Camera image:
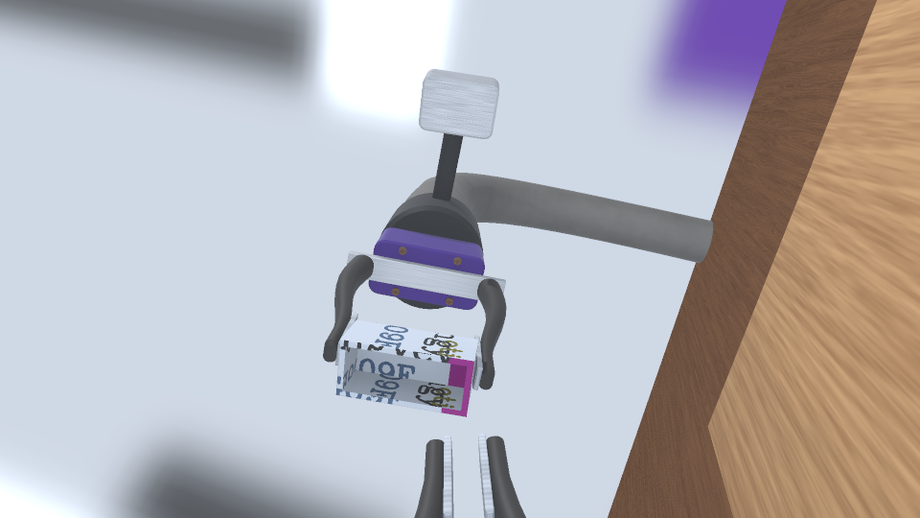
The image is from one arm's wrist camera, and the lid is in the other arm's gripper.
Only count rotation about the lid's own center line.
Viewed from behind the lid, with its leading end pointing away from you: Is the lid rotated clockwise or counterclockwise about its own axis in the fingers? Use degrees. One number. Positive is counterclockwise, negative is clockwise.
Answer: -4
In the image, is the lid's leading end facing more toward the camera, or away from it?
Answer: Toward
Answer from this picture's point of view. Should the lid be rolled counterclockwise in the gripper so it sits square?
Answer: No
